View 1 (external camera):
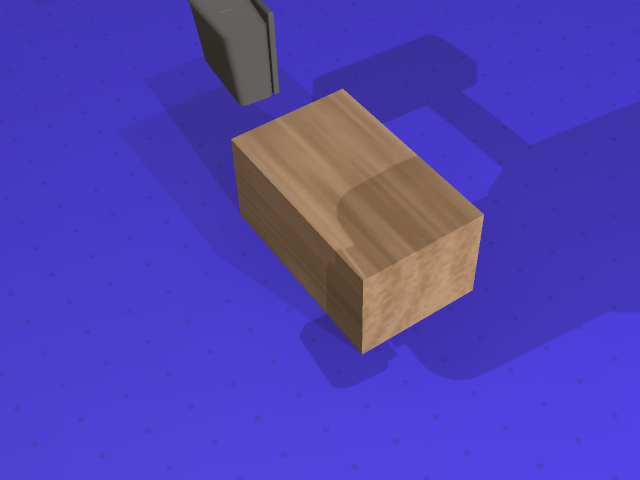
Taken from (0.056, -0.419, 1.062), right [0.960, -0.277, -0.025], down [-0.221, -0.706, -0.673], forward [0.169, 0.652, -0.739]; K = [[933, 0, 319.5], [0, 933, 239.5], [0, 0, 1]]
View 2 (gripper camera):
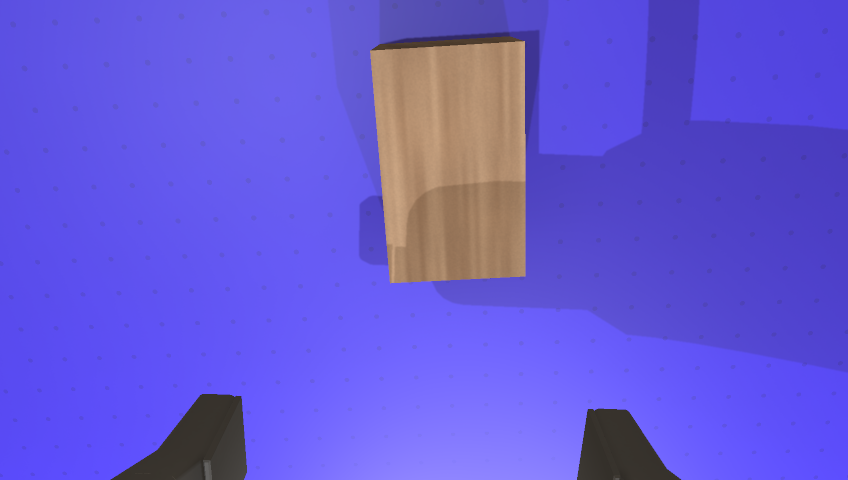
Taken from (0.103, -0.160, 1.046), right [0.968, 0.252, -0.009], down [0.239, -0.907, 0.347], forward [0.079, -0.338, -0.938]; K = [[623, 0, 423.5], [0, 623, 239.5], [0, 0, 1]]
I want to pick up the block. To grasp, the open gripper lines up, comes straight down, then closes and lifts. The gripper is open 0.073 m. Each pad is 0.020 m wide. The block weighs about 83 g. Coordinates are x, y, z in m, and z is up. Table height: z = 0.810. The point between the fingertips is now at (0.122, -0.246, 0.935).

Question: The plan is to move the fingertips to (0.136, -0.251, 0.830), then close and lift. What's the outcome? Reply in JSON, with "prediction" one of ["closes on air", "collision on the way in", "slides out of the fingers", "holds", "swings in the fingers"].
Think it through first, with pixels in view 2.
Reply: Open fingertips: (355, 277) and (548, 284)
Their height above the table: 0.020 m
Way in: clear.
The fingers overlap it by 0.018 m from their tips.
They meet a corner or a slope.
That's too steep for friction to hold.
Answer: {"prediction": "slides out of the fingers"}
